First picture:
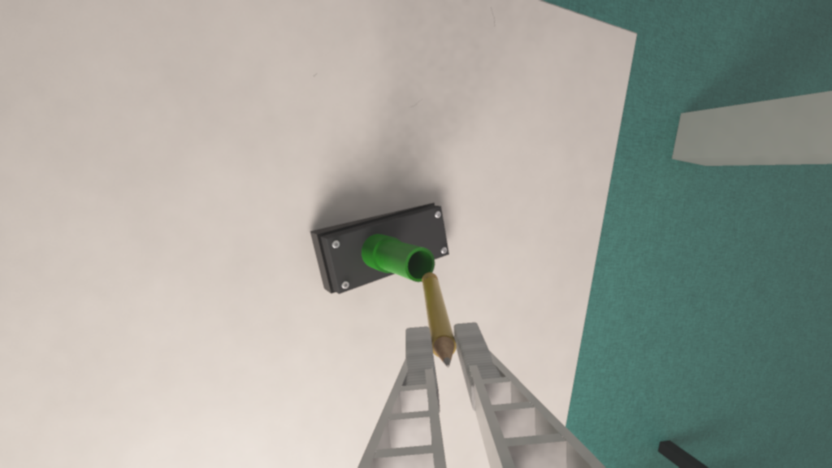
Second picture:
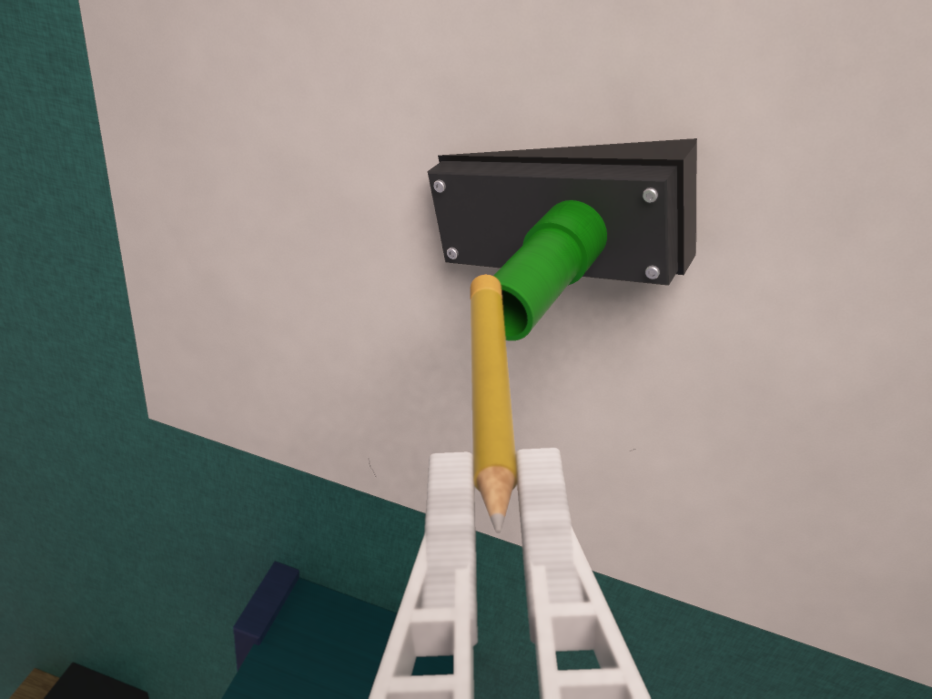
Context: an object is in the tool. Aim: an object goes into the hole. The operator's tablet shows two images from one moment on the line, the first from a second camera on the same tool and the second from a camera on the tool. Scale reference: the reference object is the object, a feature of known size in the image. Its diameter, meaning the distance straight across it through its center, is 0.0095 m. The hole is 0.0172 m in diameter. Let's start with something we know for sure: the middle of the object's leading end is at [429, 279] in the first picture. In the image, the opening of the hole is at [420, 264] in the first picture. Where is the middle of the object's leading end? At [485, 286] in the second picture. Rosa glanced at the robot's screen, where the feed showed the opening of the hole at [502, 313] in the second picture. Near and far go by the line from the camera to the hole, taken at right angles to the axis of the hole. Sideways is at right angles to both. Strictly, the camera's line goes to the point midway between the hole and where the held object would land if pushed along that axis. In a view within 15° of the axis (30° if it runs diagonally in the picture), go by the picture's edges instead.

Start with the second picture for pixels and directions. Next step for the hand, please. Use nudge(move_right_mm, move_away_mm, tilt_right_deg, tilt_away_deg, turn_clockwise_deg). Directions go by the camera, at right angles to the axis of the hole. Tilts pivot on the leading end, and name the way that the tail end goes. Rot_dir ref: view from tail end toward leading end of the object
nudge(9.5, 4.9, -22, 20, 0)
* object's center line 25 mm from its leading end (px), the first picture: [432, 294]
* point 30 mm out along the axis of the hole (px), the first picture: [450, 274]
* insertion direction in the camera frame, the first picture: [-0.51, -0.09, 0.85]
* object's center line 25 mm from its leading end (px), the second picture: [487, 330]
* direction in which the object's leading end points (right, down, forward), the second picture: [0.00, -0.56, 0.83]
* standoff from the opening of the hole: 2 mm
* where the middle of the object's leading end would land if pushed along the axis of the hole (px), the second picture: [488, 283]
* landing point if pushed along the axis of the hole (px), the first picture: [428, 279]
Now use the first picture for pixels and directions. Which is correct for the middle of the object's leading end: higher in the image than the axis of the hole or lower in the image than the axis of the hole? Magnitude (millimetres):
6 mm lower
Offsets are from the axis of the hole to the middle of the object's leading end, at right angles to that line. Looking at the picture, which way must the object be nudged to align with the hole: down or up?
Up
